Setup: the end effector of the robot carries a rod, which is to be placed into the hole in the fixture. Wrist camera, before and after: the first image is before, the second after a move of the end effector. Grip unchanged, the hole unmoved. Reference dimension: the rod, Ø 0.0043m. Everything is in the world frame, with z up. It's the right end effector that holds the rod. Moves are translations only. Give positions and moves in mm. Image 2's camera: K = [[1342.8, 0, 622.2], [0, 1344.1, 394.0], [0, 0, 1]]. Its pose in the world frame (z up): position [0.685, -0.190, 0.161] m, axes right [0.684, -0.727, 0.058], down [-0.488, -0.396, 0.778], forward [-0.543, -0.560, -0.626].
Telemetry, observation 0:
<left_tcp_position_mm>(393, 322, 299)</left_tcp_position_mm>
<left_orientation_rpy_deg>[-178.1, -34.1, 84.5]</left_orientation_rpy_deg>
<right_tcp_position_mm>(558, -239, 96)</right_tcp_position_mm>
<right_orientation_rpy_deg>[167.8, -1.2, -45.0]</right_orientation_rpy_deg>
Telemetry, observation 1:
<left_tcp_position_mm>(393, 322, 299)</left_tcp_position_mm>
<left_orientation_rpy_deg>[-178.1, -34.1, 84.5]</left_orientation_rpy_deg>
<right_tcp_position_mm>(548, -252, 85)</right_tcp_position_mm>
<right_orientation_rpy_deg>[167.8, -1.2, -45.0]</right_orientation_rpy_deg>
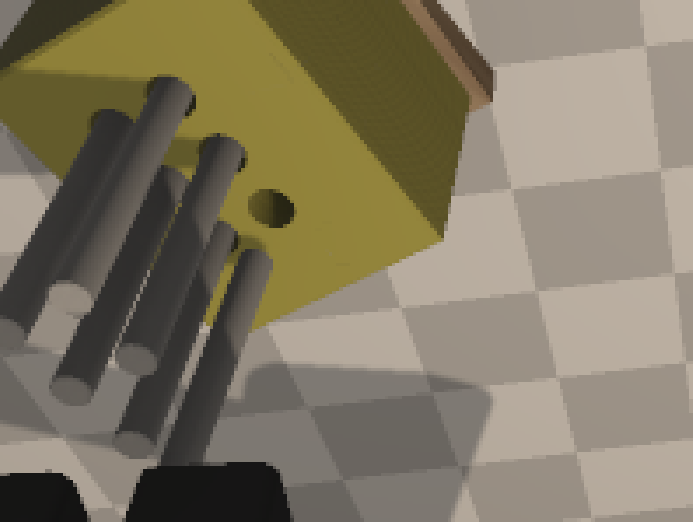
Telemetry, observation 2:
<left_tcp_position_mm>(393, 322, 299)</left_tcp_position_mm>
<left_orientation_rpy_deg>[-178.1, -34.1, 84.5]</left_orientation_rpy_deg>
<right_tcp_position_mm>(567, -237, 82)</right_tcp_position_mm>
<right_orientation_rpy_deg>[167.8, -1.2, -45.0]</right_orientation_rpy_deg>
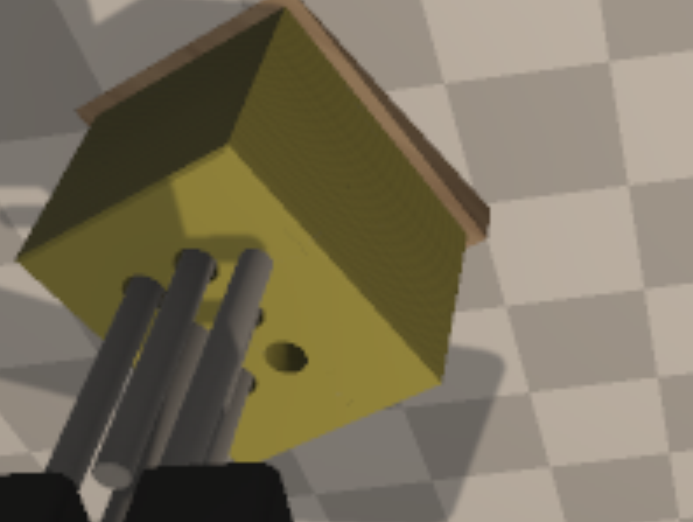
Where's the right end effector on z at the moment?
82 mm
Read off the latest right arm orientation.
[167.8, -1.2, -45.0]
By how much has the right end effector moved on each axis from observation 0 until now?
(9, 2, -14)
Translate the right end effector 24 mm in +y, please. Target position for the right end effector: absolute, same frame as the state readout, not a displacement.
(567, -213, 82)
